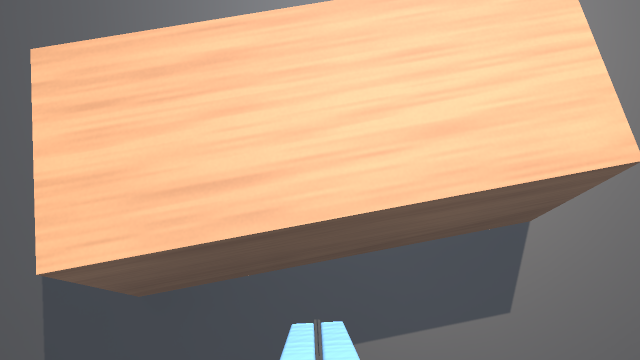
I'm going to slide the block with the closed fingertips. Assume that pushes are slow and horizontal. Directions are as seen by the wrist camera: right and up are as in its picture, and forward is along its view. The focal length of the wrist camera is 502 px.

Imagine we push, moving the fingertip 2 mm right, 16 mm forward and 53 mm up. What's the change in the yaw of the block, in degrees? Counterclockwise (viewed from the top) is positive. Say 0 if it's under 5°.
0

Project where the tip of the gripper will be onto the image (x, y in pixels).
(326, 132)

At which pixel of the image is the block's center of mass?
(324, 150)

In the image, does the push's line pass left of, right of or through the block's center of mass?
Through it

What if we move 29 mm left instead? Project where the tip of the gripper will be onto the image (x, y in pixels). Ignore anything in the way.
(198, 344)
